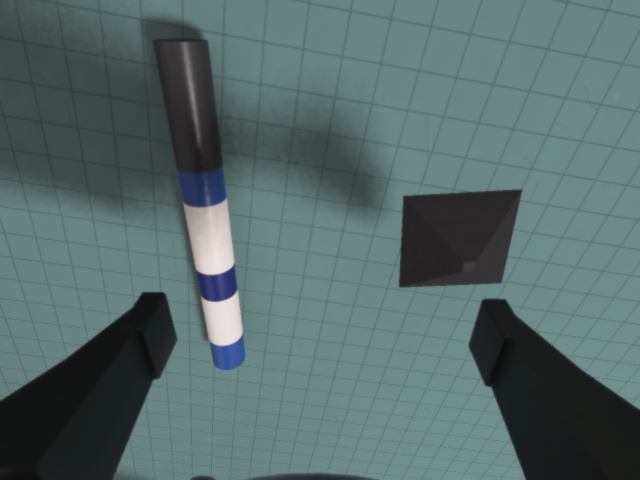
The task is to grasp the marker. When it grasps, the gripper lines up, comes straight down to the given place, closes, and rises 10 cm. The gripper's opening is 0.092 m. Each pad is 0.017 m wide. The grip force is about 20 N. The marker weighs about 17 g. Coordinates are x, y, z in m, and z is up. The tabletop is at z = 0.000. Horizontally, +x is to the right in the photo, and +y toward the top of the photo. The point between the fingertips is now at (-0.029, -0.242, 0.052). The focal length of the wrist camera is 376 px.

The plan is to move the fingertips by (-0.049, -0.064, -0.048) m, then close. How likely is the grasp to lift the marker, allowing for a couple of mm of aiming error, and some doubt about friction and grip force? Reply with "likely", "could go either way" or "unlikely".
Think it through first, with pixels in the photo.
Open fingertips: (135, 345) and (316, 349)
Their height above the table: 0.004 m
Way in: clear.
The fingers overlap it by 0.012 m from their tips.
Width at the pads: 0.015 m
Once gripped, the pads press on it head-on.
Weight: about 17 g
Center of mass: (210, 235), 0.067 m horizontally from the middle of where it's gripped
The pads can hold that.
Answer: likely

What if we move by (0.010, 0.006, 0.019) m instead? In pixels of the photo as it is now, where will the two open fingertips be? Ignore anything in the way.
(179, 351) and (541, 359)

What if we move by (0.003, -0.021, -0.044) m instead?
(225, 282) and (437, 286)
